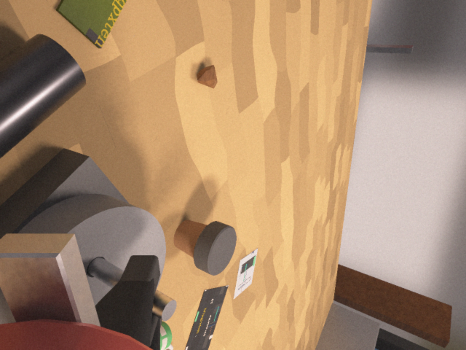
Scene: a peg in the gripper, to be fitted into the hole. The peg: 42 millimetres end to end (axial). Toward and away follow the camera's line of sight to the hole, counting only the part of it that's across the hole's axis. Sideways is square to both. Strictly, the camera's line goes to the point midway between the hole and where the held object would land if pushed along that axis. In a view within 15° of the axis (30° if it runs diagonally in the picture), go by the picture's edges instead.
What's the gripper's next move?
It's lined up and straight, so push it straight in.
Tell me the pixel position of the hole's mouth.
[96, 266]
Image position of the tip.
[96, 266]
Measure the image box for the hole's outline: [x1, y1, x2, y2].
[86, 256, 105, 277]
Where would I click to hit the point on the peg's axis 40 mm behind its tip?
[165, 308]
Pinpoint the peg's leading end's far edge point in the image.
[101, 269]
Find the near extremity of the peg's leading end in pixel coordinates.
[90, 262]
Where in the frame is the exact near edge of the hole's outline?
[89, 262]
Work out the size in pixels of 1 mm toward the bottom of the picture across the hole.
2.6
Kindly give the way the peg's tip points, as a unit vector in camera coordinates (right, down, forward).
[-0.84, -0.23, 0.48]
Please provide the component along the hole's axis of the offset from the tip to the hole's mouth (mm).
0 mm
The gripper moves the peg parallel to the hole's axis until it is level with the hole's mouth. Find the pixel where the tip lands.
[96, 266]
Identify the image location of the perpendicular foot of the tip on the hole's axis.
[96, 267]
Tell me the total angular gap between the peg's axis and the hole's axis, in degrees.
0.2°
